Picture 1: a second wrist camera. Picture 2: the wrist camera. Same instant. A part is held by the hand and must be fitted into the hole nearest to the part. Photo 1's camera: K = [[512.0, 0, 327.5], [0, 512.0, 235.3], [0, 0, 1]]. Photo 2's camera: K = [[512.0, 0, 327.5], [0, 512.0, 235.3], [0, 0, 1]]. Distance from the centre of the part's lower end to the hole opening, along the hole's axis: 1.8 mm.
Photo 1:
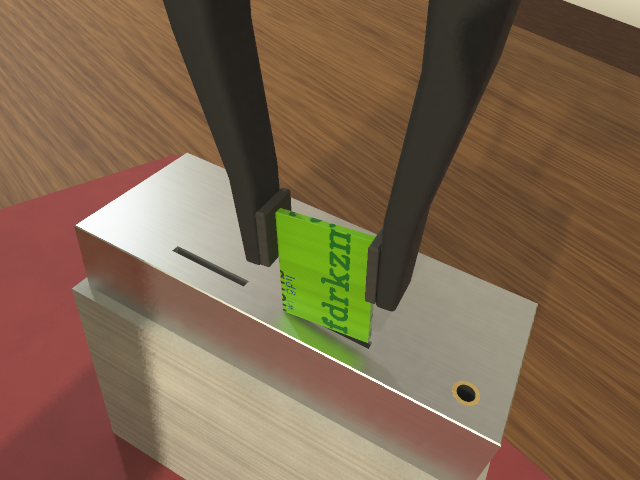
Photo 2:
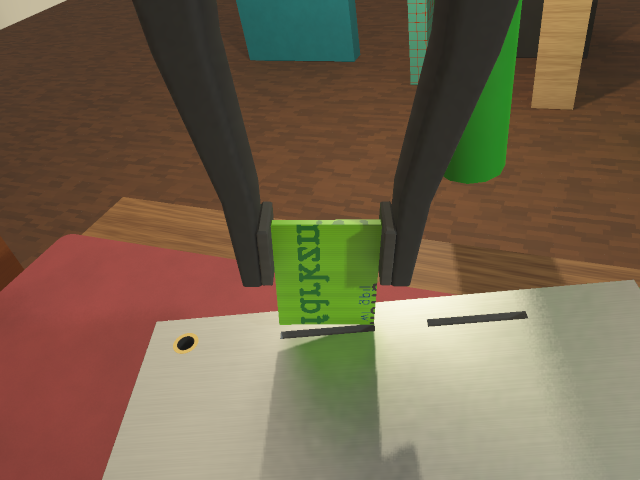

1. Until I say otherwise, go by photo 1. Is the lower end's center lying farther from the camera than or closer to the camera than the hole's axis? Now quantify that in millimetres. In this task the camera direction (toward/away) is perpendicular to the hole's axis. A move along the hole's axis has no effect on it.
Closer, 1.5 mm
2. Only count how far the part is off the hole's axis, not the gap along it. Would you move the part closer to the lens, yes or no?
No
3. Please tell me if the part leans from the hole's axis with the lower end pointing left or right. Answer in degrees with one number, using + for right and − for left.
+8
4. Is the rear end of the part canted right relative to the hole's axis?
No
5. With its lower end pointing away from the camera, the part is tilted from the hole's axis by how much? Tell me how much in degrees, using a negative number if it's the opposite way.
-1
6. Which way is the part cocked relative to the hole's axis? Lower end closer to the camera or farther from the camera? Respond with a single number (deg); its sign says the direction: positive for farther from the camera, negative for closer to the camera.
-1
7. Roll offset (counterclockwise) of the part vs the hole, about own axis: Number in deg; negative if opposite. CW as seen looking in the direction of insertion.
+1
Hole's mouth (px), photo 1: [328, 324]
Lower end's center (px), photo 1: [325, 324]
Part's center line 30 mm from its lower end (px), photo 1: [325, 231]
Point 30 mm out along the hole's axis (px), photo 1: [345, 238]
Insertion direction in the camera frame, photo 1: [-0.13, 0.75, 0.65]
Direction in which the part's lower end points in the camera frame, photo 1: [0.00, 0.78, 0.62]
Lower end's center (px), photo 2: [326, 322]
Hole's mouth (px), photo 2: [327, 331]
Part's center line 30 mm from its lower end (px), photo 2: [326, 229]
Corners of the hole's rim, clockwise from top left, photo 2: [280, 331], [374, 323], [375, 331], [280, 339]
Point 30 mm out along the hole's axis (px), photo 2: [308, 242]
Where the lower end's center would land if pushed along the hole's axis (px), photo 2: [327, 326]
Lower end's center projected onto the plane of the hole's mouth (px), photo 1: [325, 328]
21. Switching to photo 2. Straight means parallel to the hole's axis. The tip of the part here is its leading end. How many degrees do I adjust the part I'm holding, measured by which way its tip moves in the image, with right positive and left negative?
8°
